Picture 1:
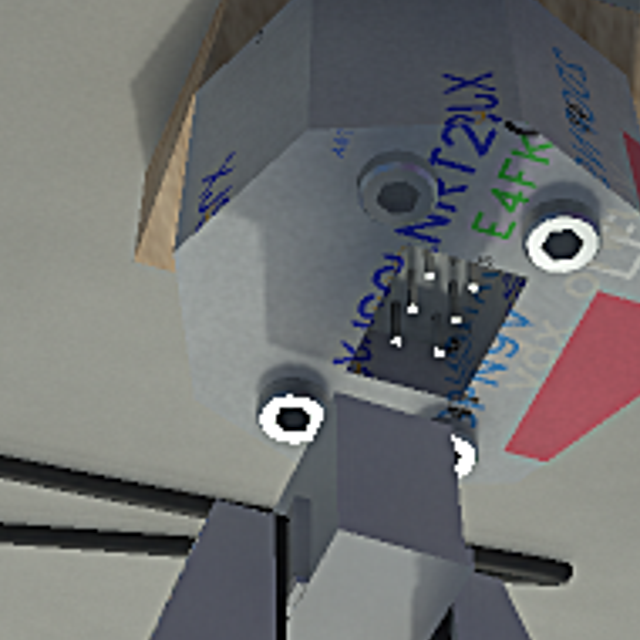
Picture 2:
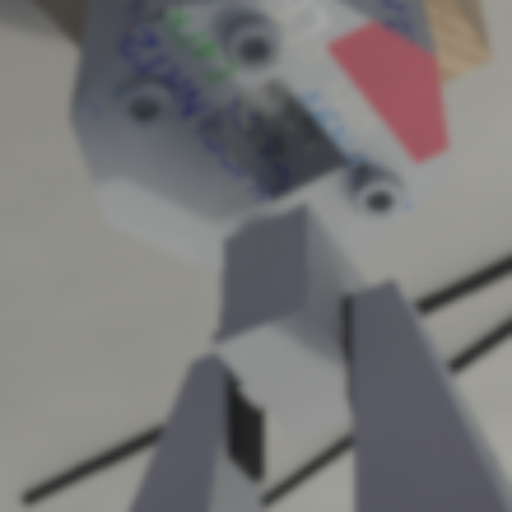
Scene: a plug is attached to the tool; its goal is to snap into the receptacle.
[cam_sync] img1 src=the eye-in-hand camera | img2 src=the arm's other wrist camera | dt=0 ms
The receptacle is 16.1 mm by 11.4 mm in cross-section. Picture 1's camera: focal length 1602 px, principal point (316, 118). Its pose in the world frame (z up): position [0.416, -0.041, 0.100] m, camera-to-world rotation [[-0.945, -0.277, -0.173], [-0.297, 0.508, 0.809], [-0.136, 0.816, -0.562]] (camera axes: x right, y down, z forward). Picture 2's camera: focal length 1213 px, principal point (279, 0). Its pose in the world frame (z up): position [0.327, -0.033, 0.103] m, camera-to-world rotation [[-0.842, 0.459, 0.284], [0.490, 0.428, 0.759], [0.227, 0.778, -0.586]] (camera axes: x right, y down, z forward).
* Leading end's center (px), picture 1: (360, 468)
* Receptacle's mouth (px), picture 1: (435, 325)
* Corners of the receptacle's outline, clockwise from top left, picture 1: (408, 244), (529, 278), (460, 402), (345, 371)
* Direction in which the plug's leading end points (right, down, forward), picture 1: [0.00, -0.53, 0.85]
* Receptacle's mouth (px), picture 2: (276, 140)
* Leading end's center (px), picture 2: (298, 262)
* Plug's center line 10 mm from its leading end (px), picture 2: (300, 327)
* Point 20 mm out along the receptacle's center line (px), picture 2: (281, 266)
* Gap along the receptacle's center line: 9.5 mm
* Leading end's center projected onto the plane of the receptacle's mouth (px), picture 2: (295, 205)
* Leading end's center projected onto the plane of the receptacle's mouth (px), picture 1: (359, 392)

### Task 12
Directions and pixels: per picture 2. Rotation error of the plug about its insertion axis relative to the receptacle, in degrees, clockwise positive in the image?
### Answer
+2

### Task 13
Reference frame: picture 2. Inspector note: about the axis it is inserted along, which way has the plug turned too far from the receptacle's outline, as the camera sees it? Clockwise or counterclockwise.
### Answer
clockwise

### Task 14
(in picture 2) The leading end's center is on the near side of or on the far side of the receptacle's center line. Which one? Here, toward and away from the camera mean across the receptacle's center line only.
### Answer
Far side

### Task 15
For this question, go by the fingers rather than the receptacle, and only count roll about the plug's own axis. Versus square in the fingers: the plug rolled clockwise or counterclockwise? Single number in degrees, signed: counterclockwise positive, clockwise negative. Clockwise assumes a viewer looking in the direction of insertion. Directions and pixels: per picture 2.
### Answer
0

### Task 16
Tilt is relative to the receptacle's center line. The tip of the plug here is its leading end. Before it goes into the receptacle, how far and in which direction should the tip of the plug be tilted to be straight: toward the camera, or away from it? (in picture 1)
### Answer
3° toward the camera
